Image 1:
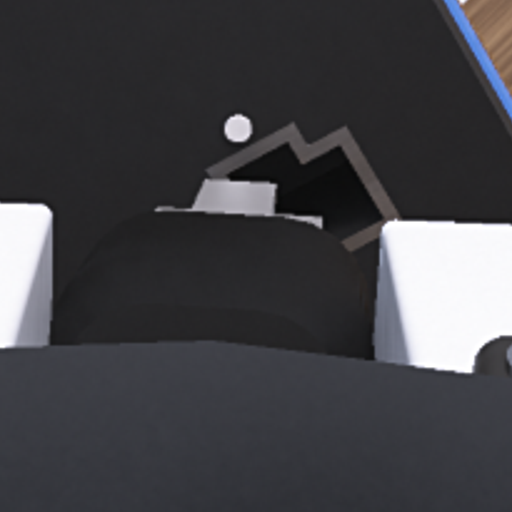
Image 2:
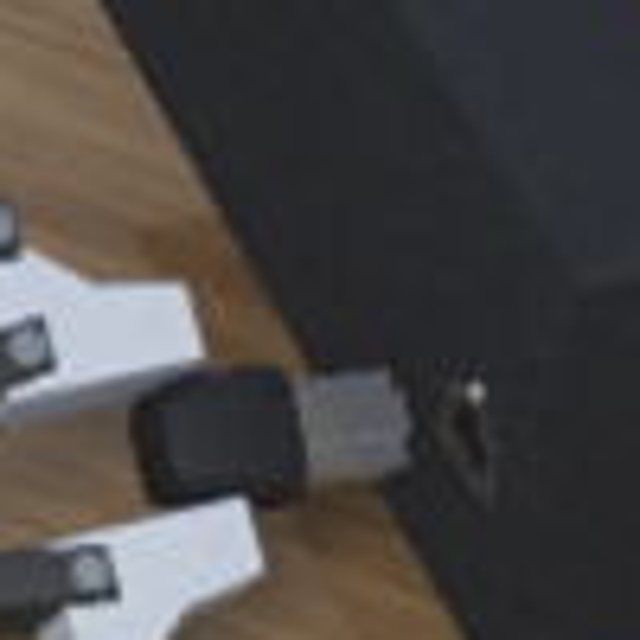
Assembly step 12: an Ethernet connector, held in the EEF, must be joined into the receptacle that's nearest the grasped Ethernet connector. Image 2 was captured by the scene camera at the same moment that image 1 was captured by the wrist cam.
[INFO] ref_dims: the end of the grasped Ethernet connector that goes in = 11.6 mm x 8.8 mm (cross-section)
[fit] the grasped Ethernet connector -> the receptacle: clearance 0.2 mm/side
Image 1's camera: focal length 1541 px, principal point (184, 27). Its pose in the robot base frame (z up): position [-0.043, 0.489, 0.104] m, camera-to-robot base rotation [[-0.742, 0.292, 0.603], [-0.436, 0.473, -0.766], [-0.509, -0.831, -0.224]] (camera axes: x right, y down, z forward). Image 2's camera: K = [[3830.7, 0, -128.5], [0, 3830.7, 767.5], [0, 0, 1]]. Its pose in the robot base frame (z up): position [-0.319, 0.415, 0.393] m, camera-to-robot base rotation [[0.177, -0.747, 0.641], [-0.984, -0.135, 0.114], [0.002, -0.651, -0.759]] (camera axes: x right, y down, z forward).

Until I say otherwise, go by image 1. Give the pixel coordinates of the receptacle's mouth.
(293, 217)
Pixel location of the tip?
(237, 257)
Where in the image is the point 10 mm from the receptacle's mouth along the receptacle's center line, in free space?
(298, 273)
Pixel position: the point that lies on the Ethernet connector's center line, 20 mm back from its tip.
(217, 333)
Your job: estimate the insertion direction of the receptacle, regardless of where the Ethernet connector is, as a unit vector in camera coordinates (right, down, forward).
[0.04, -0.28, 0.96]
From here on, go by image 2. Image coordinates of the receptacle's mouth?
(469, 442)
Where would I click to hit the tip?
(385, 423)
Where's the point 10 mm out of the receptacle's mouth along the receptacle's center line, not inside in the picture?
(394, 459)
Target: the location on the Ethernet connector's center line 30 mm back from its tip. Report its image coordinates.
(170, 448)
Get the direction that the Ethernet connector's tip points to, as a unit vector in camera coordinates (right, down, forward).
[0.91, -0.13, 0.39]
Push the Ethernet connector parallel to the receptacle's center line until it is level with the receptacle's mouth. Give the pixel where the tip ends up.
(463, 406)
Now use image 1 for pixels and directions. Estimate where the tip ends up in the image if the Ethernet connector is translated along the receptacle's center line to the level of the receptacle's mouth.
(237, 201)
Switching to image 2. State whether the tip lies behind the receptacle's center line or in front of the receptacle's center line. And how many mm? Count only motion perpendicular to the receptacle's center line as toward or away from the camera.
0 mm
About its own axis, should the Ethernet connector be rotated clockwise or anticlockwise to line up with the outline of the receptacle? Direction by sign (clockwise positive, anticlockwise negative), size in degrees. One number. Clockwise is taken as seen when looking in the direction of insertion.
-32
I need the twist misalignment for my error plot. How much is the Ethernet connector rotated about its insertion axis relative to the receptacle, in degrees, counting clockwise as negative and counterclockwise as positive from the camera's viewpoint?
-32°
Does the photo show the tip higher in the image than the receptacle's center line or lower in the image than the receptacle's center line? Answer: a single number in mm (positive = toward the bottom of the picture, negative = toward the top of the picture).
-5
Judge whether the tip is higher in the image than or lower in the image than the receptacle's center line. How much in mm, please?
higher, 5 mm
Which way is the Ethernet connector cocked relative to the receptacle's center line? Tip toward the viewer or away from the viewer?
away
